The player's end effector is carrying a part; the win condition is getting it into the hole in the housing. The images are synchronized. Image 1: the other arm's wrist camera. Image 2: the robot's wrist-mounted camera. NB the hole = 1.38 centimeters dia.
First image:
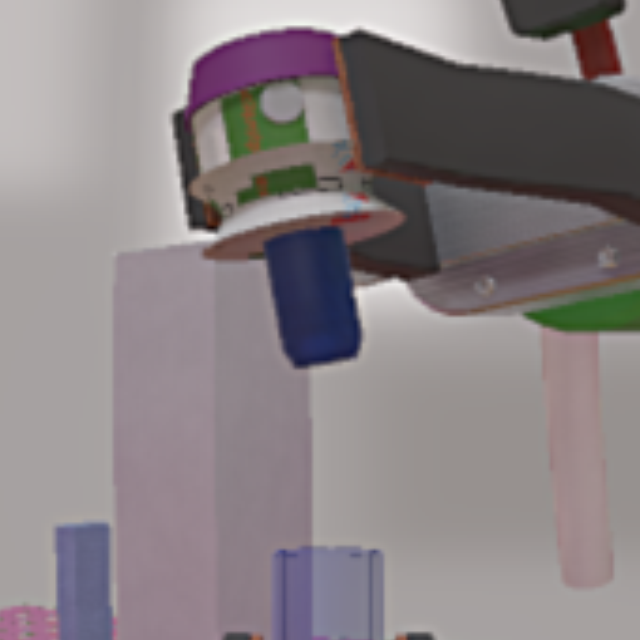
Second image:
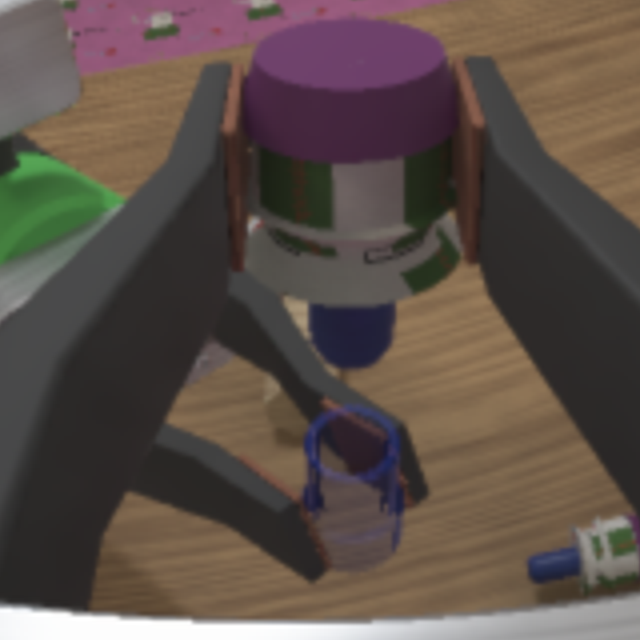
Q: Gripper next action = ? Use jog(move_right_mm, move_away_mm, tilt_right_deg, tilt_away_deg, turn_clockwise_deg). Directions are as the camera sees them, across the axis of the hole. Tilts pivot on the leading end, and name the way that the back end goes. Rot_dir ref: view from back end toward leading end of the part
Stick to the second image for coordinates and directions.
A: jog(-0.1, 0.0, 0, -16, 0)
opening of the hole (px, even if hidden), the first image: [327, 551]
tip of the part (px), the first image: [326, 363]
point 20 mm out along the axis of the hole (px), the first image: [327, 426]
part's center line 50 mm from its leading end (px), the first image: [271, 73]
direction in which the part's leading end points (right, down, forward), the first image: [0.18, 0.98, 0.04]
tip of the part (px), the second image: [352, 350]
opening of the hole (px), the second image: [352, 443]
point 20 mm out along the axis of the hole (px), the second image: [351, 384]
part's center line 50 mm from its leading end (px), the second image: [349, 68]
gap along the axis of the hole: 30 mm
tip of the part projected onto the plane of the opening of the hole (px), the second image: [352, 443]
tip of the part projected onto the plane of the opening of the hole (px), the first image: [327, 552]
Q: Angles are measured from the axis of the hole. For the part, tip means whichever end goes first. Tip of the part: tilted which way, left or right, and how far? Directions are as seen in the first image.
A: 10.1° to the right
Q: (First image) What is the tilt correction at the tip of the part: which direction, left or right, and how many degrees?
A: Left, 10.1°
